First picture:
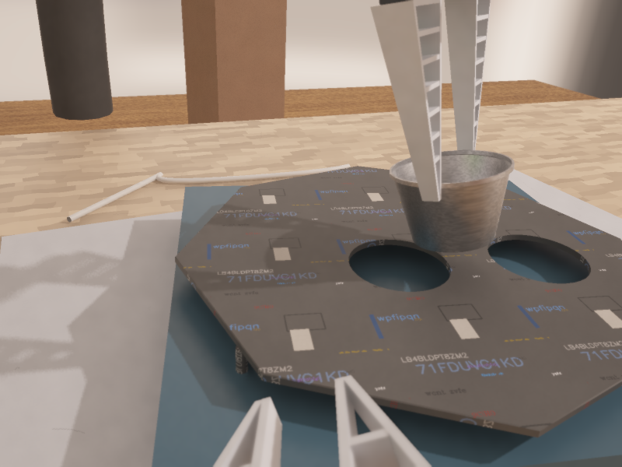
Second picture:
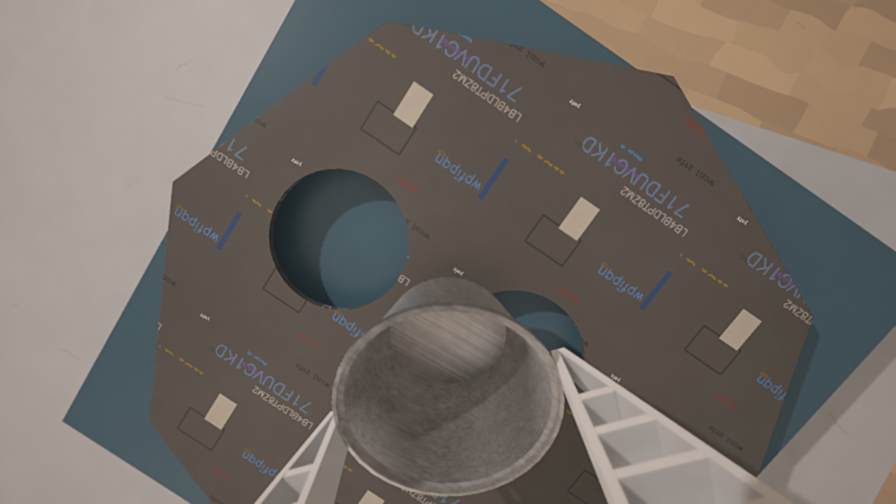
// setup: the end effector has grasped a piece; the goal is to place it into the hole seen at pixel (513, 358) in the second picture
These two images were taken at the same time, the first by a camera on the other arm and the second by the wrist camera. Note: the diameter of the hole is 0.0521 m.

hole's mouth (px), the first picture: (399, 263)
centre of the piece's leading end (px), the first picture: (452, 235)
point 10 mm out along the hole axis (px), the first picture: (401, 246)
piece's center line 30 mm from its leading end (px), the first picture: (450, 179)
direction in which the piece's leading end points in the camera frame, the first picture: [0.14, 0.93, 0.35]
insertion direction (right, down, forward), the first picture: [-0.04, 0.89, 0.45]
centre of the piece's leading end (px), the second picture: (448, 333)
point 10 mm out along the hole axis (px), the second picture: (515, 370)
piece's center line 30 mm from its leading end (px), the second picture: (448, 391)
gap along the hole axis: 14.2 mm
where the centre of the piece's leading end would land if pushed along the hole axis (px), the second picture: (450, 320)
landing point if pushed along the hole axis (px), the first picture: (448, 259)
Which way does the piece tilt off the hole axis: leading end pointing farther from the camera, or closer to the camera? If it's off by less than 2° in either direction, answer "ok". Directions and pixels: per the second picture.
closer
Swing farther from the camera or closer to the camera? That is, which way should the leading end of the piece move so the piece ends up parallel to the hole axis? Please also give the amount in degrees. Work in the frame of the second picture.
farther, 12°
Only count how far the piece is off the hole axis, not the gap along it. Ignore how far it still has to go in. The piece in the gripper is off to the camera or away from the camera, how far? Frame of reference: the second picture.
To the camera, 15.6 mm.
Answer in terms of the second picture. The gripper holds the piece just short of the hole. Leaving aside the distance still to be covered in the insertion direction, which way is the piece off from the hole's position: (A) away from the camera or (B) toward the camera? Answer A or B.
B
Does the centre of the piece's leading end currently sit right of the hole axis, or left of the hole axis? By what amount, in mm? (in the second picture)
left, 22.4 mm
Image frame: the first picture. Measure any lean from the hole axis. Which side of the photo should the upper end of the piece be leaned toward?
The right.
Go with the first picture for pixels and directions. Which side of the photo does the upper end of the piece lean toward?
The left.
